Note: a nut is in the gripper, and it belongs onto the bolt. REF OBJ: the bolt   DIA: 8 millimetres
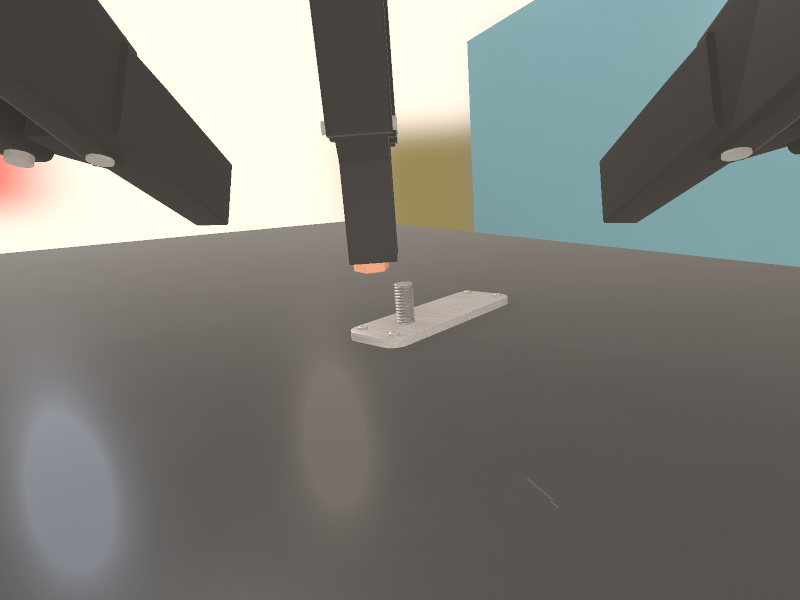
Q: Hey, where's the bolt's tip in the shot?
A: (402,283)
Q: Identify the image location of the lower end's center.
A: (371,269)
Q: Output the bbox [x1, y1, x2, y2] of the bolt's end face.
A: [393, 281, 412, 285]
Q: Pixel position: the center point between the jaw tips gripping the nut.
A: (375,257)
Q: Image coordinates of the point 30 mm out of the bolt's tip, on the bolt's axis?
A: (397,208)
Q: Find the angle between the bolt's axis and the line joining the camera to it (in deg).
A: 79
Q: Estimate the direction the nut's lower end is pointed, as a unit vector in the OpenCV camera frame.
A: [0.05, 0.95, 0.30]
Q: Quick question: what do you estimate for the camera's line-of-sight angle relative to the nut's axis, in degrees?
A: 76
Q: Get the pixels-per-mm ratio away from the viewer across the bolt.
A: 0.5
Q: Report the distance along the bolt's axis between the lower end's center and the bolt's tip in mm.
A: 6.4 mm
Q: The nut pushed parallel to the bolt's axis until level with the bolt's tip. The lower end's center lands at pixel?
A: (373,284)
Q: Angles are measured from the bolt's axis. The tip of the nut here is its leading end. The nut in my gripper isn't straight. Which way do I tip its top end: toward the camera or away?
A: Away from the camera.
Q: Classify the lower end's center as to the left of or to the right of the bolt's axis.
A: Left
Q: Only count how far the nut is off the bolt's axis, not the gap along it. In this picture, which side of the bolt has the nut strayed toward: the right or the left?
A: It has strayed toward the left.
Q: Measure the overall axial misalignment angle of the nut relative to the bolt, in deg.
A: 5
